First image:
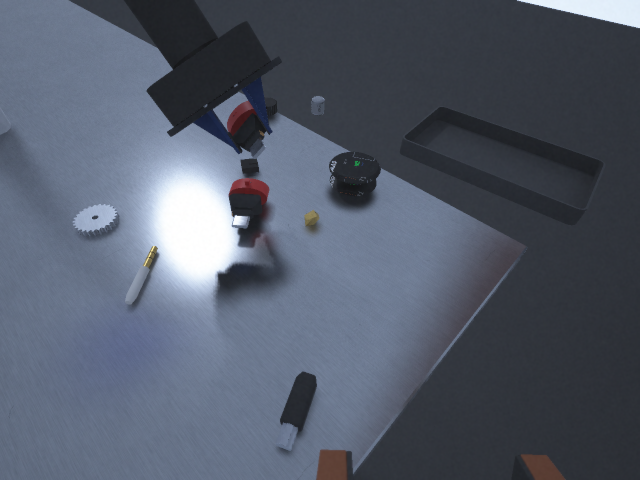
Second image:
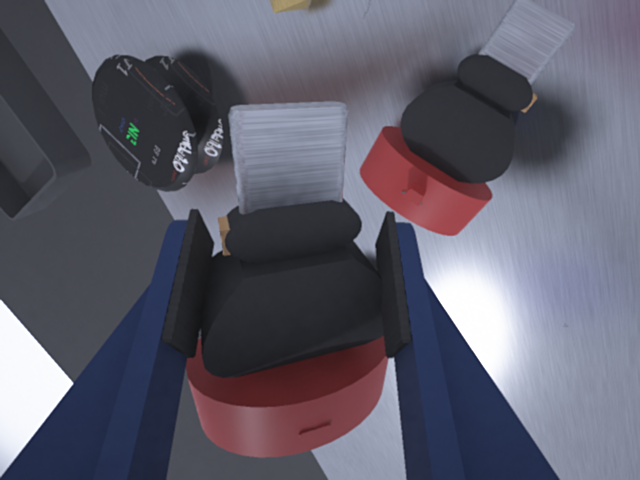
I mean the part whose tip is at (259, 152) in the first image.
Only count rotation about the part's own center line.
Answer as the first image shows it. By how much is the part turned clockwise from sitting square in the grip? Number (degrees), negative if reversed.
-17

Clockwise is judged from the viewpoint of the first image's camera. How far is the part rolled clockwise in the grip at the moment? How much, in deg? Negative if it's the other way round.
-17

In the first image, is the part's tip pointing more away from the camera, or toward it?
toward
